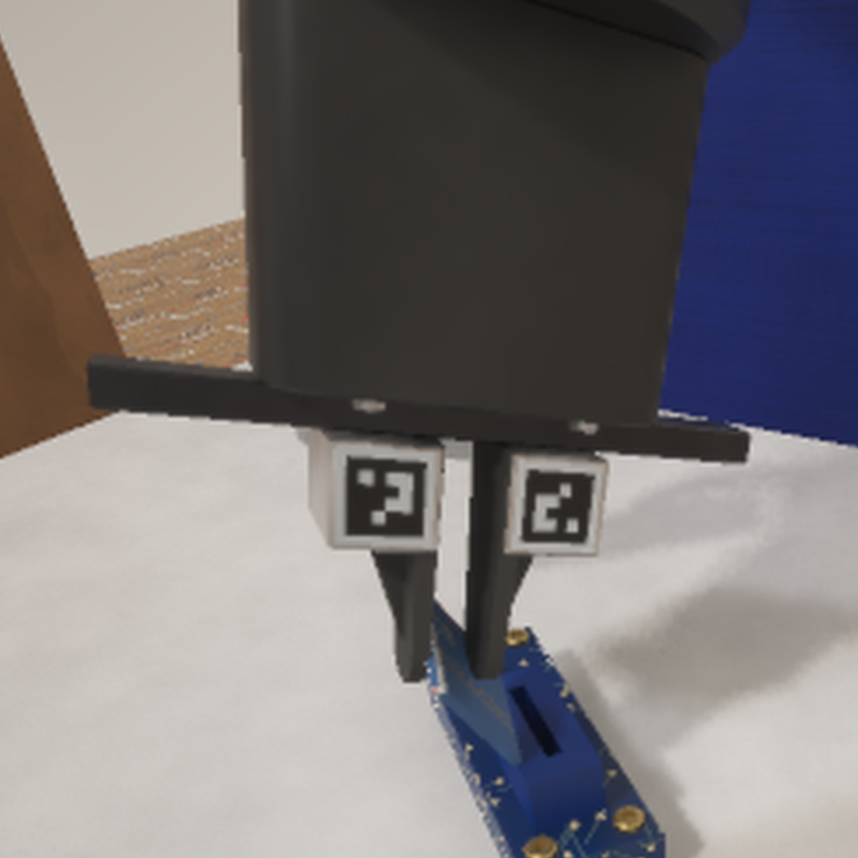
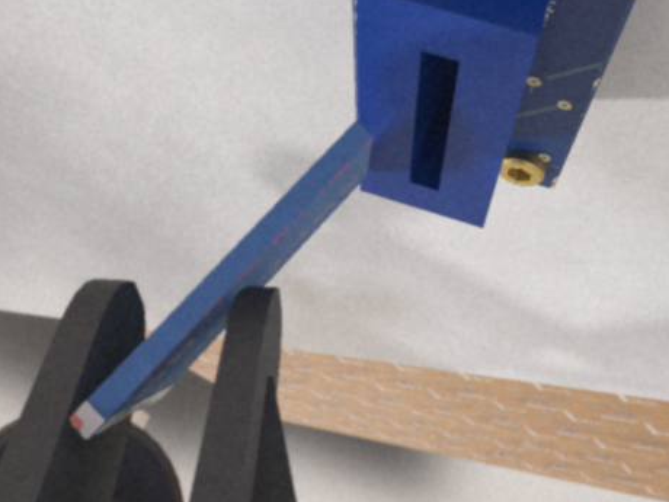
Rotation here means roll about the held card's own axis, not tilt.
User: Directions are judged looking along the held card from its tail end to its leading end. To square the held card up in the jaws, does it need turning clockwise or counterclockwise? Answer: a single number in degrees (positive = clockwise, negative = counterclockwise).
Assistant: -2.4

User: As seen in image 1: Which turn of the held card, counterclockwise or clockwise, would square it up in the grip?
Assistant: Counterclockwise

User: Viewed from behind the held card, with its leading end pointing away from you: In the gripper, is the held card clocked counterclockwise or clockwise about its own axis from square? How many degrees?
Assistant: Clockwise, 2.4°
